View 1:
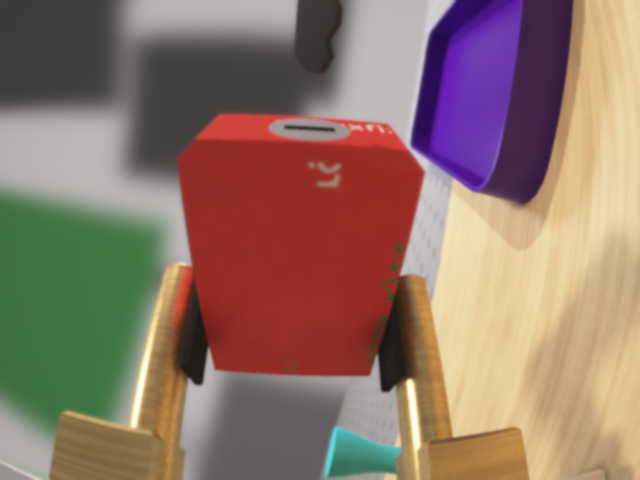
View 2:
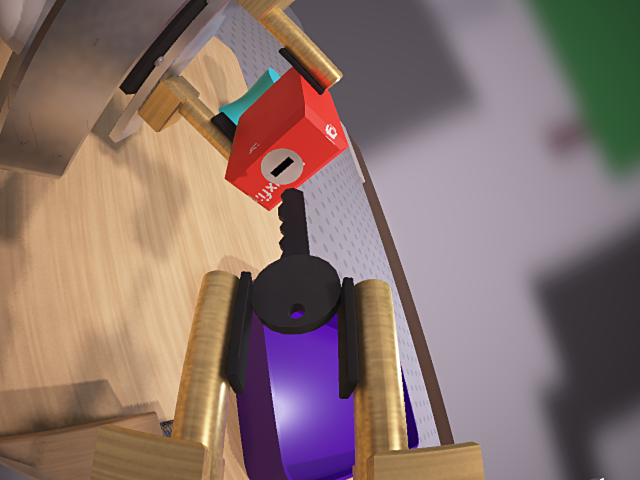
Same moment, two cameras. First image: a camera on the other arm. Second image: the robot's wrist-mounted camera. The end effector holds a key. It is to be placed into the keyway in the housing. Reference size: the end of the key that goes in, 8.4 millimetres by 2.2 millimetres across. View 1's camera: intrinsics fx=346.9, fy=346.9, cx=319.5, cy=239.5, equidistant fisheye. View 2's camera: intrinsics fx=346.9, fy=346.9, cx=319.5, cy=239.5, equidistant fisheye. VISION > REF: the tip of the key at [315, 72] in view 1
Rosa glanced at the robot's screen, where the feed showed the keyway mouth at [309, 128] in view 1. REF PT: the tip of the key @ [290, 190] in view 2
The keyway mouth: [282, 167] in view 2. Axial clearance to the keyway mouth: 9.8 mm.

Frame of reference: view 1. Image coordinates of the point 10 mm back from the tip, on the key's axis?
[319, 17]
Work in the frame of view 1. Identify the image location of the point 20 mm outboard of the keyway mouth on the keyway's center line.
[318, 15]
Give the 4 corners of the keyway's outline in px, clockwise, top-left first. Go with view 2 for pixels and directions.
[269, 172], [288, 156], [294, 161], [275, 177]
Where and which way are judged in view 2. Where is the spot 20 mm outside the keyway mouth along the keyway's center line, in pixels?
[282, 203]
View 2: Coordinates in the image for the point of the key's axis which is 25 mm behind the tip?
[293, 245]
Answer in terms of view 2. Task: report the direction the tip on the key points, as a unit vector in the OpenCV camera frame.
[-0.10, -0.69, 0.72]
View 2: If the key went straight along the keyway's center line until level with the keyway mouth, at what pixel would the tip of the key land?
[289, 174]
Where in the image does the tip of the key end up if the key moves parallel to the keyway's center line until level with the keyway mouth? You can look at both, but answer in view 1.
[311, 123]
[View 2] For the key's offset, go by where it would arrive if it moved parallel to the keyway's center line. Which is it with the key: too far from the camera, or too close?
Too far from the camera, 3.1 mm.
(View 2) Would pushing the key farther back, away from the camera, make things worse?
Yes
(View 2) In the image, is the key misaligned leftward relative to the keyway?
No
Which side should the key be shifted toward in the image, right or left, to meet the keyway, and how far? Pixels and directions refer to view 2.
Left, 2.4 mm
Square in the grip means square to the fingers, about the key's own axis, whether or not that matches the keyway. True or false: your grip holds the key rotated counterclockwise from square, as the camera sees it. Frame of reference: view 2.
True
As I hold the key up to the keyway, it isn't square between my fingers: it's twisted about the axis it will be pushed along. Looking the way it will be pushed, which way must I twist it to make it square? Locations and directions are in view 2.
Clockwise
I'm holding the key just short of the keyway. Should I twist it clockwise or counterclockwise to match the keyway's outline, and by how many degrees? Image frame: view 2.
Counterclockwise, 35 degrees.
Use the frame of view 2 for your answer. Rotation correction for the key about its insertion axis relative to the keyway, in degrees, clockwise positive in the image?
-35
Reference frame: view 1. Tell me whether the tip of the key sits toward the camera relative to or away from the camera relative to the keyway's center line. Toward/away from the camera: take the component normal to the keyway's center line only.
away
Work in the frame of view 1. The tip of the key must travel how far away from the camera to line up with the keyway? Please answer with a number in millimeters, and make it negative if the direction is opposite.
-3.9
